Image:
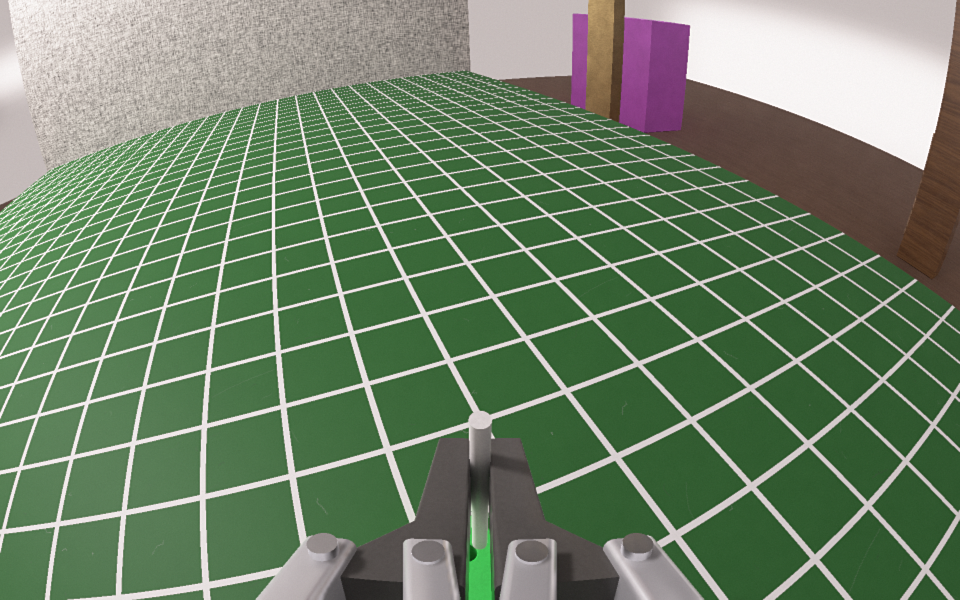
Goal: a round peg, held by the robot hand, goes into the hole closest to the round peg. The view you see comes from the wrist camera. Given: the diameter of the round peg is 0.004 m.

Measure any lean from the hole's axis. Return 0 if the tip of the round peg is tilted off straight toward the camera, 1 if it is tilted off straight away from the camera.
1

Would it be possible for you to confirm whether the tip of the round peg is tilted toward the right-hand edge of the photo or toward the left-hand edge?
It is tilted toward the left-hand edge.

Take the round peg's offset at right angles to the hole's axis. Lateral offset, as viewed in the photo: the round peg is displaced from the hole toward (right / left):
Right

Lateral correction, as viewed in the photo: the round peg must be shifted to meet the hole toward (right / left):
Left

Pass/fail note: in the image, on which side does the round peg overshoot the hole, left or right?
Right
